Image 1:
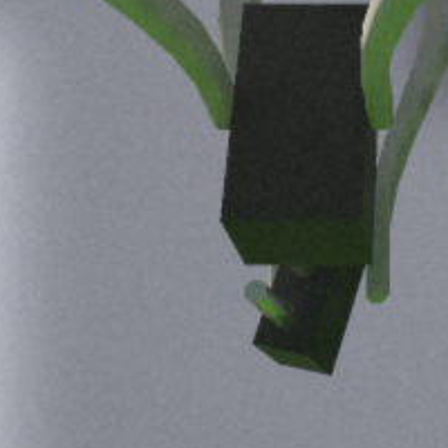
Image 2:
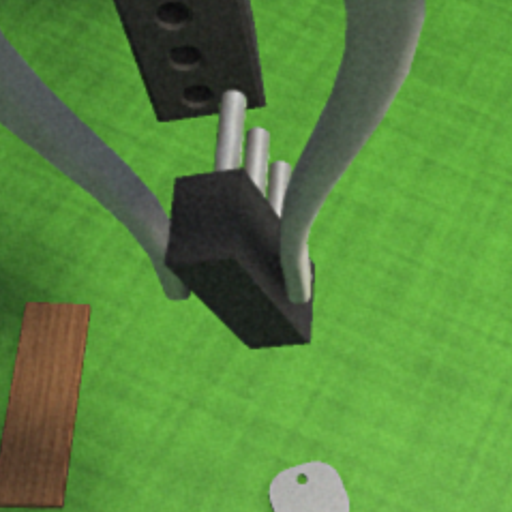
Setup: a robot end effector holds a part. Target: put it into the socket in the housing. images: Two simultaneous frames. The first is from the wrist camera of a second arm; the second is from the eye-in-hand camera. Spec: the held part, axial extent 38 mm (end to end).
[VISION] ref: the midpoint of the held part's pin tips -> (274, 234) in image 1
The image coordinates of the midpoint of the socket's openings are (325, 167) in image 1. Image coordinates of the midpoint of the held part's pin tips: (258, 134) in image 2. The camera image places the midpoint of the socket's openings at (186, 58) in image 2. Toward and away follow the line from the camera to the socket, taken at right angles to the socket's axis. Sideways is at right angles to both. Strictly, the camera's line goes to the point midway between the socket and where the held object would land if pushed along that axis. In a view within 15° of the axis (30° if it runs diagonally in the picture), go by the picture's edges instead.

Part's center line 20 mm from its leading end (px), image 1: (305, 267)
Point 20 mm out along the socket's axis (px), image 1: (336, 206)
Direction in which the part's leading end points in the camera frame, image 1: [-0.19, -0.45, -0.87]
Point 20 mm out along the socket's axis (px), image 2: (194, 141)
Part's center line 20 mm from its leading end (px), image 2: (250, 222)
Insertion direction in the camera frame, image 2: [-0.16, -0.89, 0.43]
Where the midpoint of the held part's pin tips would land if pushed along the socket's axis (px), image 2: (250, 76)
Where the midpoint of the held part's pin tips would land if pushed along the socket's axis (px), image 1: (262, 207)
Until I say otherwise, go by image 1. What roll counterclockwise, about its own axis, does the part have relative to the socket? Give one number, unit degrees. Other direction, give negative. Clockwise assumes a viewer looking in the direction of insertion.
15
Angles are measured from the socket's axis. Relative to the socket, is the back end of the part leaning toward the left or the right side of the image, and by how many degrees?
Toward the right side, 10 degrees
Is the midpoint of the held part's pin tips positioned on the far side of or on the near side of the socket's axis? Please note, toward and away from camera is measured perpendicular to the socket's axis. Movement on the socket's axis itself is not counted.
Near side
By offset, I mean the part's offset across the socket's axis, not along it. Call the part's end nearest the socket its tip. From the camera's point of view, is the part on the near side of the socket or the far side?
The near side.
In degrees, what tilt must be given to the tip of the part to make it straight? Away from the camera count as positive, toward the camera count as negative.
-5°
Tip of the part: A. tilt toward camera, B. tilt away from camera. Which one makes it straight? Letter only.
A
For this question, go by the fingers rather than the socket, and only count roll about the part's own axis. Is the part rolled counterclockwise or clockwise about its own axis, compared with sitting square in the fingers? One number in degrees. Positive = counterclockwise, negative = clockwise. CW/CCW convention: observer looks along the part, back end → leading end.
16
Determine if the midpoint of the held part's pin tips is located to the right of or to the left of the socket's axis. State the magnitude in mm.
13.7 mm left
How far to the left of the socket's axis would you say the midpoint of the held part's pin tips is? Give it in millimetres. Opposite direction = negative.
13.7
